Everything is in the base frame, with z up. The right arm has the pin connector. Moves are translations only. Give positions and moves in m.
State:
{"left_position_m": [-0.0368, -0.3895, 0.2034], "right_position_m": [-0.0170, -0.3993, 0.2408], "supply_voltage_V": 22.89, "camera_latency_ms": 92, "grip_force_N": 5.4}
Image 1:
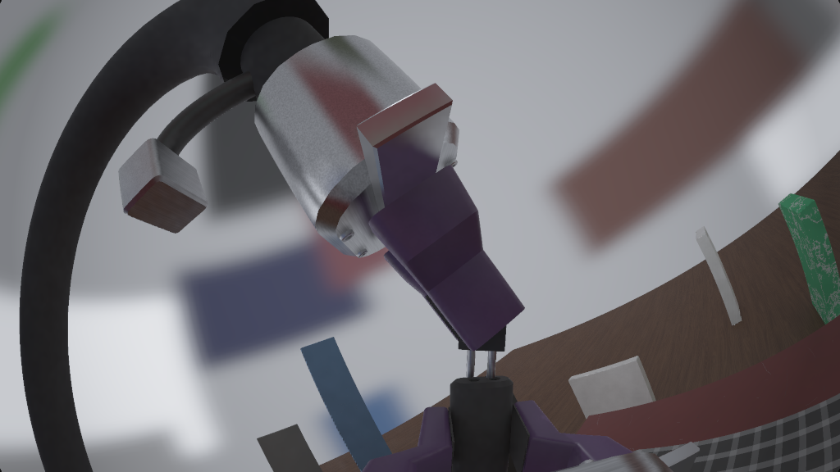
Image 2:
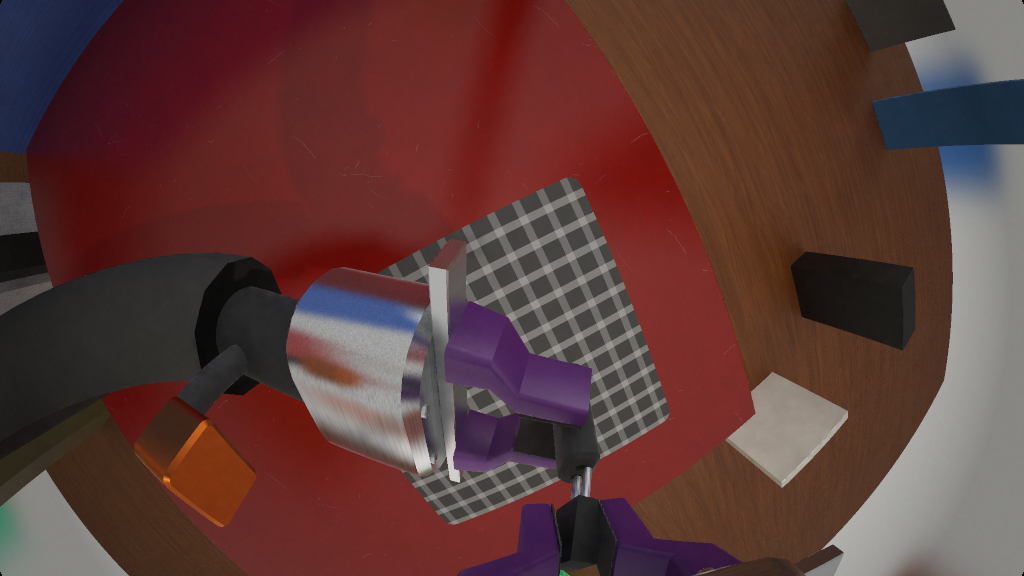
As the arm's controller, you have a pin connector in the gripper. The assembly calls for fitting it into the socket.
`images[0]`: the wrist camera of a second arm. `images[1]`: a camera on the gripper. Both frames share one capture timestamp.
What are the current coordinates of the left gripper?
[-0.0368, -0.3895, 0.2034]
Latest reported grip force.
5.4 N
